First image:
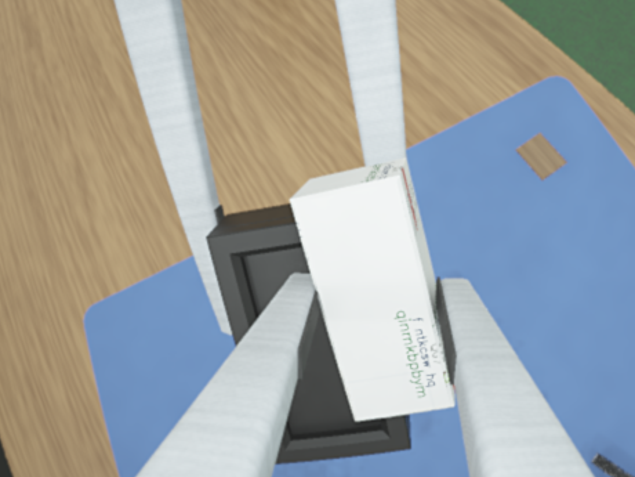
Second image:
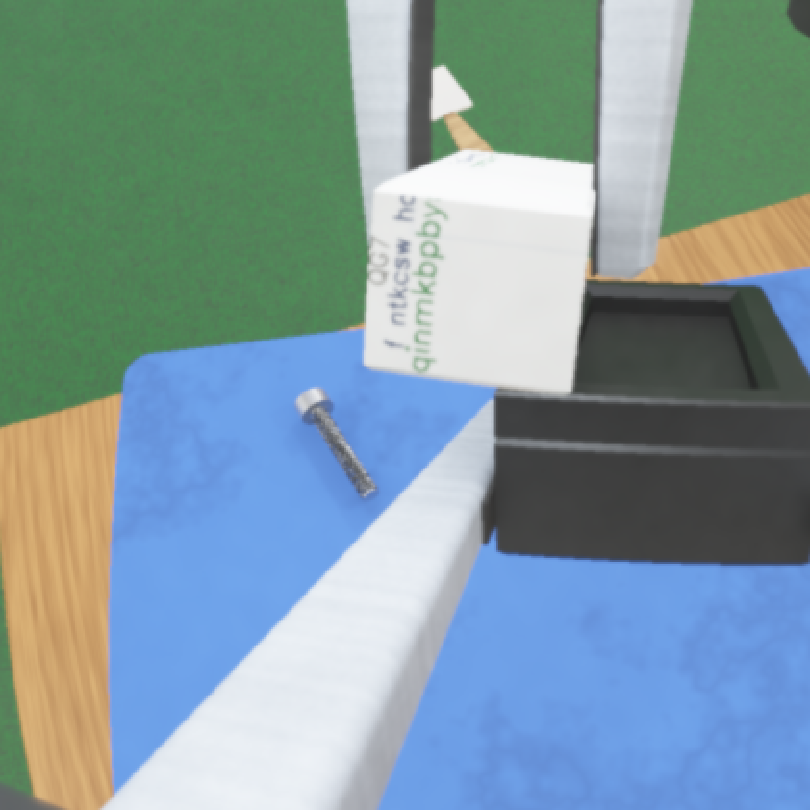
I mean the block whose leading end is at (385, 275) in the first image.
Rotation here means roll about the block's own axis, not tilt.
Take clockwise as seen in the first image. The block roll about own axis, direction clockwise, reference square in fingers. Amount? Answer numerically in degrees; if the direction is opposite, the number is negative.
-16

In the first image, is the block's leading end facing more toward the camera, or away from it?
away

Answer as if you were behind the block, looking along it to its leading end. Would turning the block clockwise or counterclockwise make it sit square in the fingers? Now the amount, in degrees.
clockwise, 16°

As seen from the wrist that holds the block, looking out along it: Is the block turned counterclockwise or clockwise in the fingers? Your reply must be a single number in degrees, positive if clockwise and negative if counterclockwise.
-16

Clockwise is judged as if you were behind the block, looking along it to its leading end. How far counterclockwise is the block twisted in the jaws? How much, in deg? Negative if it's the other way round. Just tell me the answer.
16
